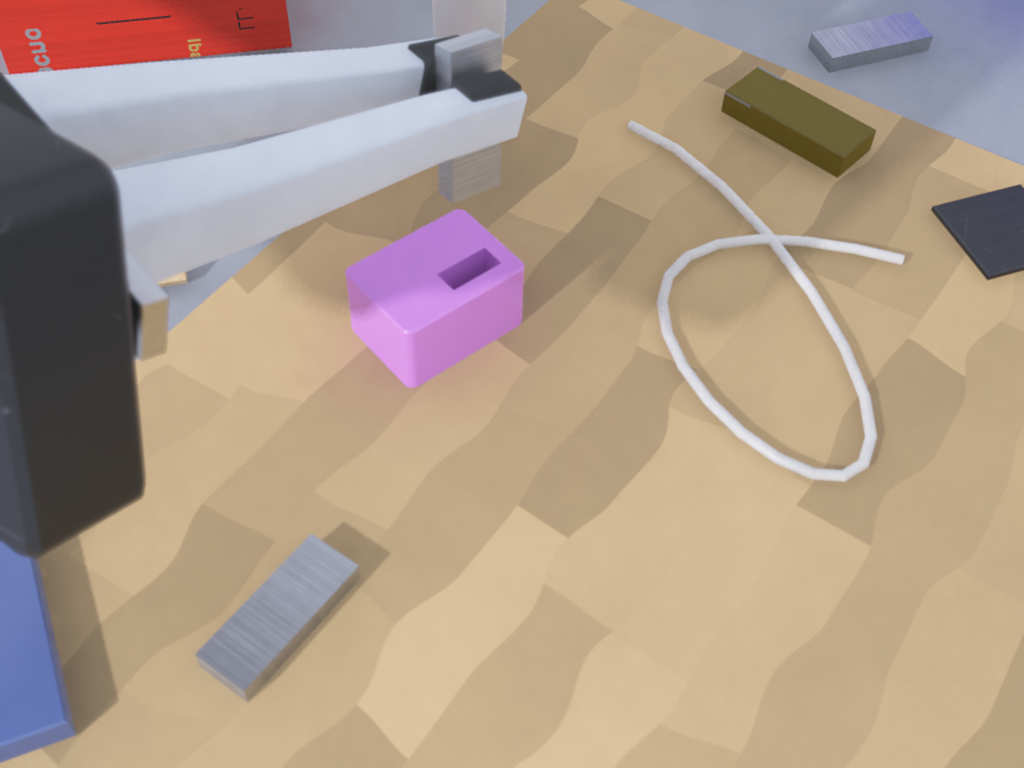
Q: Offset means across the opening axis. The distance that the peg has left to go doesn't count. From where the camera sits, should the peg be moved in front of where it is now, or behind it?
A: in front
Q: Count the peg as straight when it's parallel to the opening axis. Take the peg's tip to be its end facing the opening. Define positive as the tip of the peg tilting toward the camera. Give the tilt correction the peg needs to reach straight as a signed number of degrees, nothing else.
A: -13
